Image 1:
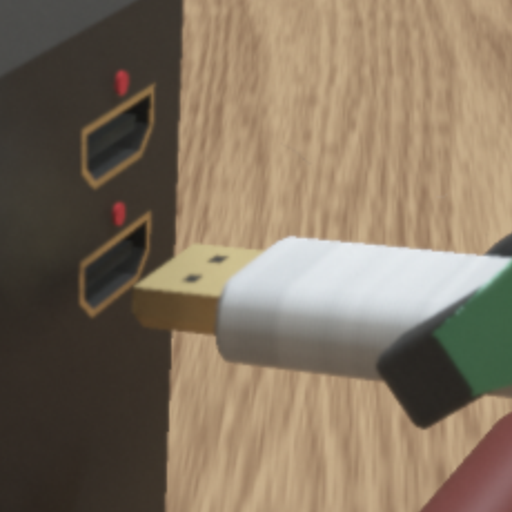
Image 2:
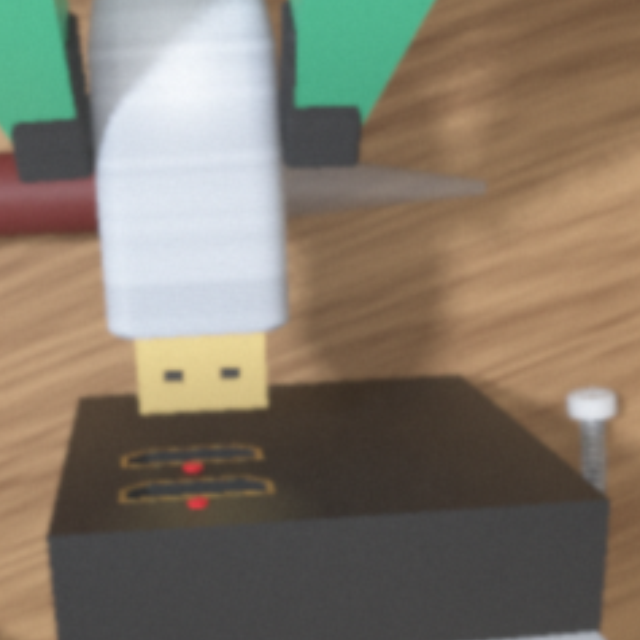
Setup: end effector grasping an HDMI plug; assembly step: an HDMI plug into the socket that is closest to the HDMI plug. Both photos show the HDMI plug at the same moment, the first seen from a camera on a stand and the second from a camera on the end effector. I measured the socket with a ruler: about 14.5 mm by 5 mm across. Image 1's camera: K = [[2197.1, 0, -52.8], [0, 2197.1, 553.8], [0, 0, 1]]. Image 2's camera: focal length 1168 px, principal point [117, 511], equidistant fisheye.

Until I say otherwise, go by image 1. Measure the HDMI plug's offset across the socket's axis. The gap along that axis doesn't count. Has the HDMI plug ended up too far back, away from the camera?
No

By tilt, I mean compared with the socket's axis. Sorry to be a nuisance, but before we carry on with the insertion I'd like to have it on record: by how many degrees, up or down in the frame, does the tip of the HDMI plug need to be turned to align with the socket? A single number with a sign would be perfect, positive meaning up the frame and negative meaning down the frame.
+3.2°

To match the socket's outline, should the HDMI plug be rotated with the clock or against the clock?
against

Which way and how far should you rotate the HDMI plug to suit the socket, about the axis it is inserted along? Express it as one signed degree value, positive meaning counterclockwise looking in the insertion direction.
+2.2°

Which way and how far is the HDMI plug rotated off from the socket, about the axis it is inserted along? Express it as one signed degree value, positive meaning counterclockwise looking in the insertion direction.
-2.2°

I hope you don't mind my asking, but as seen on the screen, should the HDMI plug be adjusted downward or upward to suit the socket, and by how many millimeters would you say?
Upward, 1.1 mm

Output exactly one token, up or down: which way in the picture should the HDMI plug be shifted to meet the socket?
up

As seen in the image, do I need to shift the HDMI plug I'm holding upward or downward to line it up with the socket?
upward
